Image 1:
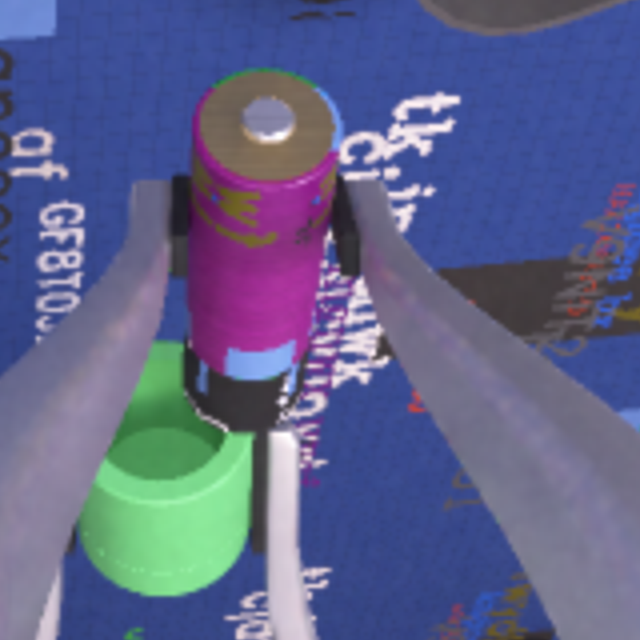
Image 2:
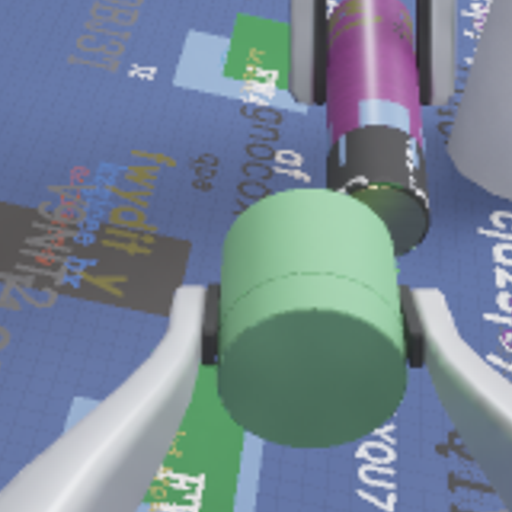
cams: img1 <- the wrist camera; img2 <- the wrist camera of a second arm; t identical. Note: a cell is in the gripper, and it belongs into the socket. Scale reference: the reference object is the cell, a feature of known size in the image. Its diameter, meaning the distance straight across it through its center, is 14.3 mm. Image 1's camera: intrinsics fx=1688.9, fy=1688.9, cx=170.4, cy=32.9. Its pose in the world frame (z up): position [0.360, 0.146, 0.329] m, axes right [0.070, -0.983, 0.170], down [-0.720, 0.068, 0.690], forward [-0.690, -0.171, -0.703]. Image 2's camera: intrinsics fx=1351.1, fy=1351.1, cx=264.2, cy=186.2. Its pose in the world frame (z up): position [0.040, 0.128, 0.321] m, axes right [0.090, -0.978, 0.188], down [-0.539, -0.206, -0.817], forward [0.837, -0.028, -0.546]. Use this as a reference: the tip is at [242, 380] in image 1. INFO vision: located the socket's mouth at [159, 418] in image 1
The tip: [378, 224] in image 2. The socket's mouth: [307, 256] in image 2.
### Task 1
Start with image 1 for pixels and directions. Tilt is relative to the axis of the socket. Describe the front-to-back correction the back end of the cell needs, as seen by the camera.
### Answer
Leaning away from the camera
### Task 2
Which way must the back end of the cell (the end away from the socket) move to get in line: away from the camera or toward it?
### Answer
Away from the camera
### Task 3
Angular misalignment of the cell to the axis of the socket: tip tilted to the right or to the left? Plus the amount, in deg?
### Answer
left, 2 degrees
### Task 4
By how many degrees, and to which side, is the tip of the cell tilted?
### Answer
2° to the left
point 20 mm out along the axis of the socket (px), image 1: [156, 324]
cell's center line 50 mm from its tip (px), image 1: [267, 124]
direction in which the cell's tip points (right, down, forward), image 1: [-0.01, 0.64, 0.77]
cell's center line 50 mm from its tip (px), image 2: [369, 27]
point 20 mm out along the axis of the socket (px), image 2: [304, 170]
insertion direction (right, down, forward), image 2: [0.00, 0.58, -0.82]
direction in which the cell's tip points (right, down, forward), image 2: [-0.04, 0.63, -0.77]
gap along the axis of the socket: 8 mm
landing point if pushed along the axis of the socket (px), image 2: [382, 259]
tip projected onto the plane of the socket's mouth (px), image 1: [241, 415]
